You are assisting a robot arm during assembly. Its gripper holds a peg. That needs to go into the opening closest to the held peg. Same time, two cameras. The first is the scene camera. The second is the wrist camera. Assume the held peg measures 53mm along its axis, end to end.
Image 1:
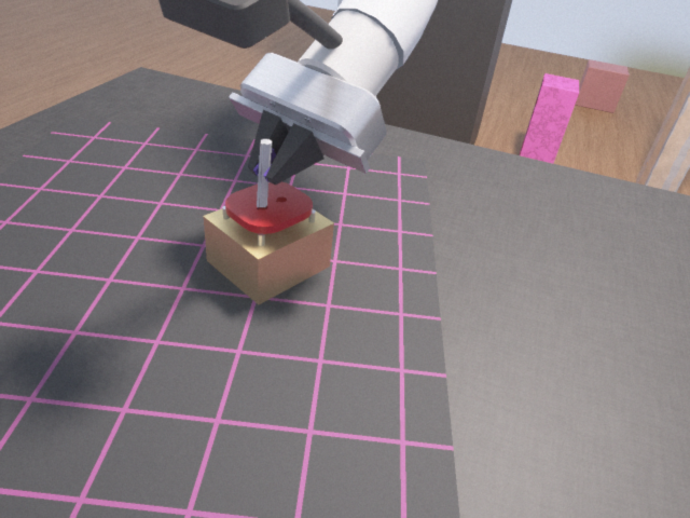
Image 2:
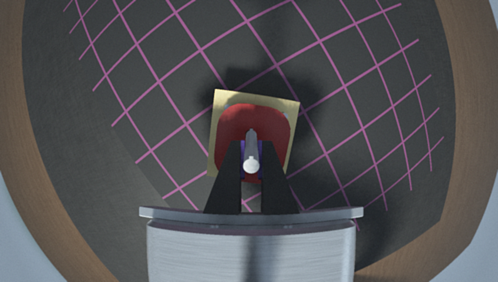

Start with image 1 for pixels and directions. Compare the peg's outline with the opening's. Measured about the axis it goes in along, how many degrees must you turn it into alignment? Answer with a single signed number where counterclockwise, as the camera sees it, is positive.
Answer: -9 degrees

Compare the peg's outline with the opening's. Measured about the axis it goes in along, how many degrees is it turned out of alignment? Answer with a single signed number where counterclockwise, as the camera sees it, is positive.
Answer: +9 degrees

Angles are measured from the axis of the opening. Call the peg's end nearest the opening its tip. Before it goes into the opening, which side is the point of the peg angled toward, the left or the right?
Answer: It's angled toward the left.

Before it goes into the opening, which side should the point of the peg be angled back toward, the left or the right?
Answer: It should be angled back toward the right.
